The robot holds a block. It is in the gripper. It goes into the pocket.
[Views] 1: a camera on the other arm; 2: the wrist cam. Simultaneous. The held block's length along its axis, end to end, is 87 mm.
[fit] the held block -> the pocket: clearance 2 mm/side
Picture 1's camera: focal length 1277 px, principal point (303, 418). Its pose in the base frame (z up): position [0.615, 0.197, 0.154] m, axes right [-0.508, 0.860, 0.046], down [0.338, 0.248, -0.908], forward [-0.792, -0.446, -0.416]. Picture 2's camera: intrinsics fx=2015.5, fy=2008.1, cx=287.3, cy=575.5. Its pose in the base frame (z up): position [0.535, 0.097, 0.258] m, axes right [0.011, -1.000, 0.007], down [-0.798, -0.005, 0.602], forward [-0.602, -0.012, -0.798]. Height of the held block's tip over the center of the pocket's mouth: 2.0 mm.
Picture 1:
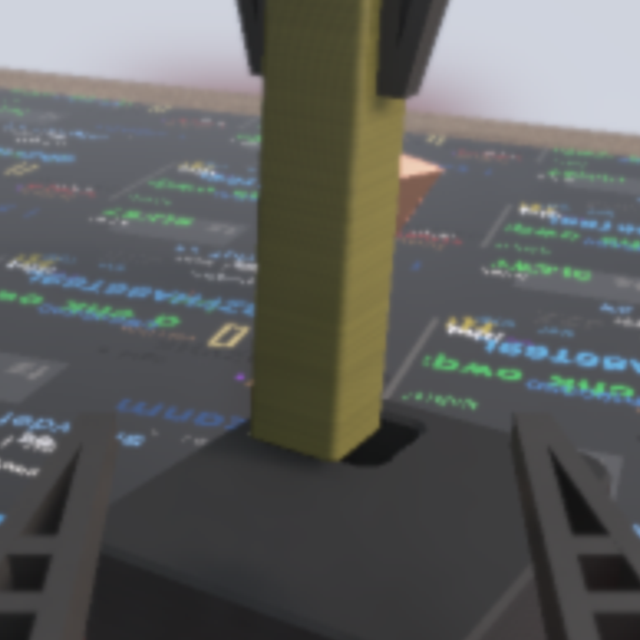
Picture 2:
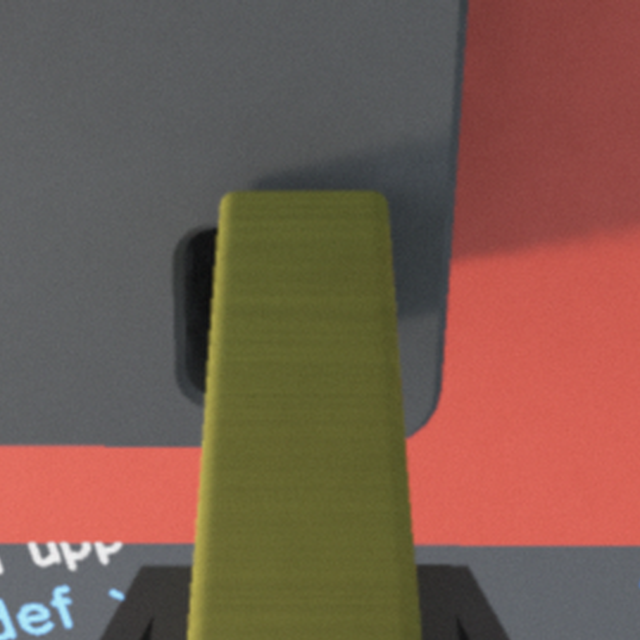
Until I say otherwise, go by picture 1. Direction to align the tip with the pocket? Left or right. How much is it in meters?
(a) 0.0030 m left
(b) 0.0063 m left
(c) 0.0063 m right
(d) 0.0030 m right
c
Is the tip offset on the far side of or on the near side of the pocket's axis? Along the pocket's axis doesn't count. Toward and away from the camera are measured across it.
Near side
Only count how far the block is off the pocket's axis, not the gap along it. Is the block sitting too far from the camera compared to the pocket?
No
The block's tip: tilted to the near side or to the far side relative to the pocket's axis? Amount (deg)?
1.1 degrees to the far side
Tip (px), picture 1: (314, 433)
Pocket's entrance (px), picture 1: (348, 430)
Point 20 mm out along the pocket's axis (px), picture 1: (354, 333)
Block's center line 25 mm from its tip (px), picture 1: (322, 308)
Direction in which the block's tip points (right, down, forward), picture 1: [-0.05, 0.90, 0.43]
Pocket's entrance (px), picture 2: (281, 319)
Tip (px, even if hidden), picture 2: (304, 263)
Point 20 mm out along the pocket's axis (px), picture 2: (281, 410)
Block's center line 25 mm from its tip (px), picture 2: (304, 373)
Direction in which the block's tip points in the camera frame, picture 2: [0.01, -0.59, 0.81]
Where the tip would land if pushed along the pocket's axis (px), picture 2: (304, 255)
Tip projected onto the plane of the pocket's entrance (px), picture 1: (314, 442)
